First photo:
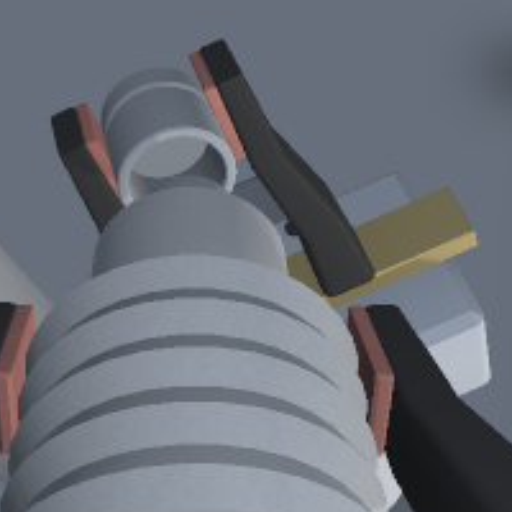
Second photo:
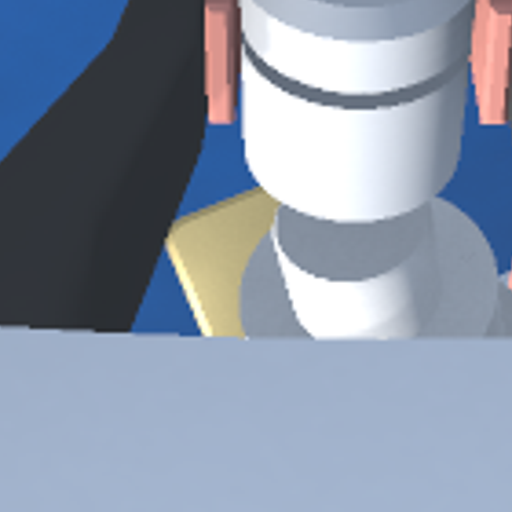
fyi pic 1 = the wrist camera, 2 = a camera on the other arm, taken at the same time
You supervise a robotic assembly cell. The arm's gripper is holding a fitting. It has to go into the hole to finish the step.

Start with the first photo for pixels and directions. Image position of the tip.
(188, 217)
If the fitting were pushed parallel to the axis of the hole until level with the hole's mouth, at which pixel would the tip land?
(175, 179)
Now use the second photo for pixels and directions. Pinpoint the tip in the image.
(351, 218)
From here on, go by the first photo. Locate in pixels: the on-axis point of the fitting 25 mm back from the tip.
(190, 317)
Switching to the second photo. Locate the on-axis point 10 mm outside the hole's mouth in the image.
(349, 214)
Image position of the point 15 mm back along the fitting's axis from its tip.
(368, 294)
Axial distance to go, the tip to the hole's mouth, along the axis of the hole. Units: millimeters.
10.9 mm
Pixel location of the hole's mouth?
(352, 145)
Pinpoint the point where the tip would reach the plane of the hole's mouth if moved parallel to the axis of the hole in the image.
(355, 143)
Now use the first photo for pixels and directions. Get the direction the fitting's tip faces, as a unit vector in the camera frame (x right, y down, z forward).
[0.02, -0.61, 0.79]
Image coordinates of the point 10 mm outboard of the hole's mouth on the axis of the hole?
(189, 214)
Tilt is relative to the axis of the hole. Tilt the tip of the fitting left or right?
Left
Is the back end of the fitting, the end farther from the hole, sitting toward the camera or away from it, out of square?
Toward the camera
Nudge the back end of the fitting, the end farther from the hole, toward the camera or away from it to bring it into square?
Away from it
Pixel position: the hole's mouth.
(177, 180)
